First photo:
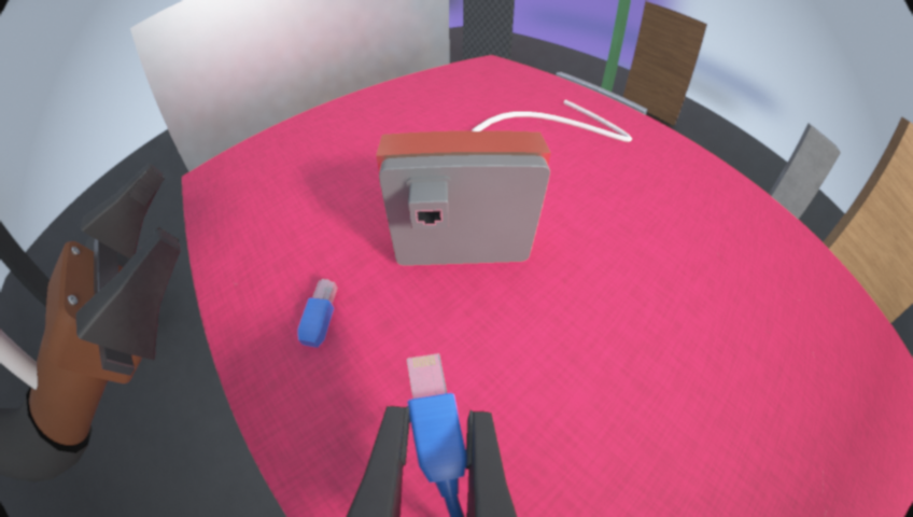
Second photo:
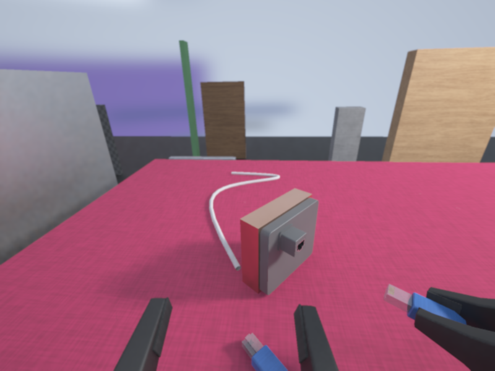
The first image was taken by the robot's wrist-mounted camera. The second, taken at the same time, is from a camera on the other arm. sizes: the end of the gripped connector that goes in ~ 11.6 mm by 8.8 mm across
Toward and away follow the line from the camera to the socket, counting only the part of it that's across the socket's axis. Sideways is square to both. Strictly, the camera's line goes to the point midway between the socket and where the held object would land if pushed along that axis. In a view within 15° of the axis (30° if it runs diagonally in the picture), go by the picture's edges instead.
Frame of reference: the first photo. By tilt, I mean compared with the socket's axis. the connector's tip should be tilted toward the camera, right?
no
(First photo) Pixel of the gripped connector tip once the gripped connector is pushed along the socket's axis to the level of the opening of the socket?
(425, 216)
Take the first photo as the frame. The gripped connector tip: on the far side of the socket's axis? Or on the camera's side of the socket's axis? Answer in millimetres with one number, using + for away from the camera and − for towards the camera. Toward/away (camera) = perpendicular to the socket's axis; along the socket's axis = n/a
+0.7
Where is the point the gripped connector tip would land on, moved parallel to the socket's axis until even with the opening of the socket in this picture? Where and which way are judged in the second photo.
(299, 246)
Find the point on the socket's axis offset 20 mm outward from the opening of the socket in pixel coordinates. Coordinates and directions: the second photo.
(320, 255)
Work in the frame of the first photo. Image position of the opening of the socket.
(429, 216)
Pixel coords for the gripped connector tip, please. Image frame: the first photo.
(423, 358)
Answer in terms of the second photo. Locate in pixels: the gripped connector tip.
(386, 291)
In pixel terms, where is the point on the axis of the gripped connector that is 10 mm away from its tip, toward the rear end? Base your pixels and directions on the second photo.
(402, 299)
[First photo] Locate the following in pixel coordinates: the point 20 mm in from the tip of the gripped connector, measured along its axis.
(432, 412)
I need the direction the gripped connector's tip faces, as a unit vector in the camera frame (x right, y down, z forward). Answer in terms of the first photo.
[-0.20, -0.82, 0.53]
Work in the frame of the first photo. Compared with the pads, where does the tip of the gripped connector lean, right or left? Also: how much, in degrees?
14° left
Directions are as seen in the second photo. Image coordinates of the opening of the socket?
(300, 245)
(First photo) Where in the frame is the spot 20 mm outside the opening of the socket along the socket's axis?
(428, 246)
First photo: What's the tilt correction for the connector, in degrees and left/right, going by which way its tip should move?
9° right
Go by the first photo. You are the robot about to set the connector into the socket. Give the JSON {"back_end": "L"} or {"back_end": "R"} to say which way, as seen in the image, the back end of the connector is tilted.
{"back_end": "R"}
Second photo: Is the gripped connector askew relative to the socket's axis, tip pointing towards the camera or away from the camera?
towards
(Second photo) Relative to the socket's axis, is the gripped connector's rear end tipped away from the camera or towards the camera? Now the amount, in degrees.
11° away
